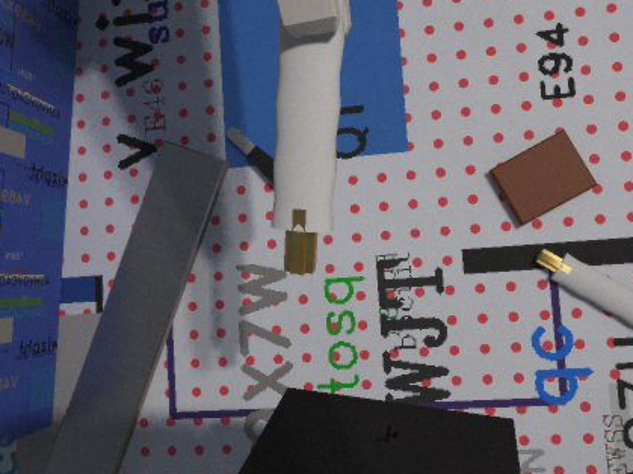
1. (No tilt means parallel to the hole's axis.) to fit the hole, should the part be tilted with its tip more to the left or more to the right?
right
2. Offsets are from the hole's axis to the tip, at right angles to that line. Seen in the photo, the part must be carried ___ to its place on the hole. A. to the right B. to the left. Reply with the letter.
A
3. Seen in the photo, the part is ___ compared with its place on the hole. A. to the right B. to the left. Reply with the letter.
B
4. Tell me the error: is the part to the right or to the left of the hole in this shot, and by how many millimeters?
To the left, 12.7 millimeters
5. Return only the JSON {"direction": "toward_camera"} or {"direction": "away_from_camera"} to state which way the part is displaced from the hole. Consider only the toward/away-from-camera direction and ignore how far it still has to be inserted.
{"direction": "away_from_camera"}
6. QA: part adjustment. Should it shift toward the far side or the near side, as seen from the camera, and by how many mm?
Near side, 1.4 mm
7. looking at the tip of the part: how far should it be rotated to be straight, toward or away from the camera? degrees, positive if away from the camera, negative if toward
+7°
